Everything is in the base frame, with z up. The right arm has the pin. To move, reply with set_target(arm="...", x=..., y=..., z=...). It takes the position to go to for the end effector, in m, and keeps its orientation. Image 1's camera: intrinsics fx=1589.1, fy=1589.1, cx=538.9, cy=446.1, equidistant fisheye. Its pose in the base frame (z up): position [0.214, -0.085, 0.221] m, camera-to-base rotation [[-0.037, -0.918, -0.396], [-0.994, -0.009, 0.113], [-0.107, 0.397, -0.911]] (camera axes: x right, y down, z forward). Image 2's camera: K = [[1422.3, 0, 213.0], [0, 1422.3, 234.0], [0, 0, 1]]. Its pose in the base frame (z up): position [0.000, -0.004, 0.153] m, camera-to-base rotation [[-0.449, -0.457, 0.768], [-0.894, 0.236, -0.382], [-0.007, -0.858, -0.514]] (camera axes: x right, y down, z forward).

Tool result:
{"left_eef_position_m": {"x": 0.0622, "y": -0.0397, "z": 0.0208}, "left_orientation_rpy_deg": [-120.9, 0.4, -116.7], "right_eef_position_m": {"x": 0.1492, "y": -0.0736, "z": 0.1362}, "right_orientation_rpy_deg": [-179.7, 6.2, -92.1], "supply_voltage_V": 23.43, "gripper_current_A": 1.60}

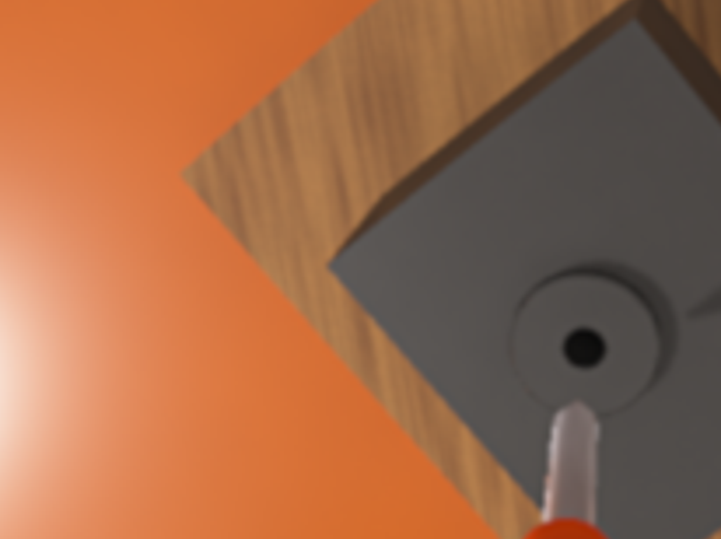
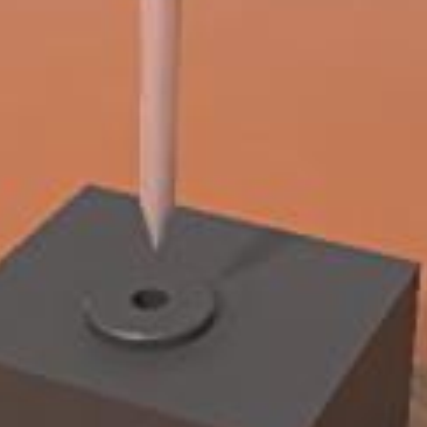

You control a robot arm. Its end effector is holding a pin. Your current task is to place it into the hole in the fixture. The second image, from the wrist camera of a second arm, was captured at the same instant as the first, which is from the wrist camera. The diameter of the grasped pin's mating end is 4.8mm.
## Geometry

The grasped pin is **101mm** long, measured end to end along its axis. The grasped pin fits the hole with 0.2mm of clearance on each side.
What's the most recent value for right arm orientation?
[-179.7, 6.2, -92.1]

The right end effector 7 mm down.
set_target(arm="right", x=0.1492, y=-0.0736, z=0.1292)

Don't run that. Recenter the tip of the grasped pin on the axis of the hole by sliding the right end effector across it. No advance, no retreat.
set_target(arm="right", x=0.1522, y=-0.0736, z=0.1362)
